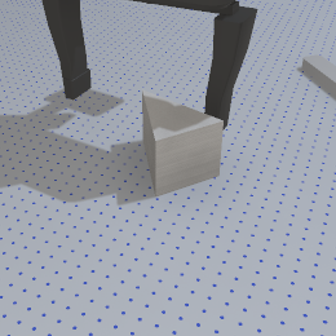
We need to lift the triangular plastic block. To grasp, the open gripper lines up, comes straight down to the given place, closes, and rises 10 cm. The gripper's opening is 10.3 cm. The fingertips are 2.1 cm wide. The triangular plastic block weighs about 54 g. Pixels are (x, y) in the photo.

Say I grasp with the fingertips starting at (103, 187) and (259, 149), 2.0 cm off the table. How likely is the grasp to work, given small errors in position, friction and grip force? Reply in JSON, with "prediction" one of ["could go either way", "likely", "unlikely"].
{"prediction": "could go either way"}
